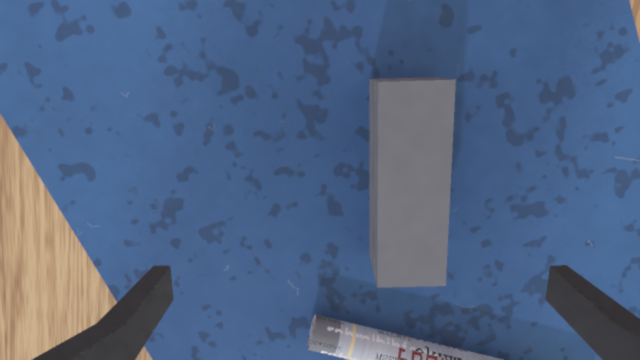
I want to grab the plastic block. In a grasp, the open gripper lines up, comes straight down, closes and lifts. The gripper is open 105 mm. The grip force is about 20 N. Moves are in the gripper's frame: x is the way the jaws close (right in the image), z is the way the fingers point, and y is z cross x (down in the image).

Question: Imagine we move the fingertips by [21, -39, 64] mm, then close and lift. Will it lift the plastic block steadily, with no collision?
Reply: Yes.

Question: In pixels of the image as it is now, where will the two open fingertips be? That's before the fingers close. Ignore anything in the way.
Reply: [268, 117] and [533, 116]

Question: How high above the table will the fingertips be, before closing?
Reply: 14 mm

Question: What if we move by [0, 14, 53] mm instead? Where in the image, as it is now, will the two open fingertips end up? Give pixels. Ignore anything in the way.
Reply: [218, 252] and [478, 251]

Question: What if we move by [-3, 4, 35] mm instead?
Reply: [197, 246] and [490, 245]

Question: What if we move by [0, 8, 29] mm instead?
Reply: [201, 263] and [504, 263]

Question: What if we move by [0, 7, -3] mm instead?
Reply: [171, 309] and [548, 310]

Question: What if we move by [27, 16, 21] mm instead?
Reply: [277, 295] and [592, 295]

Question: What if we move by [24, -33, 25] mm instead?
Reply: [266, 151] and [599, 150]
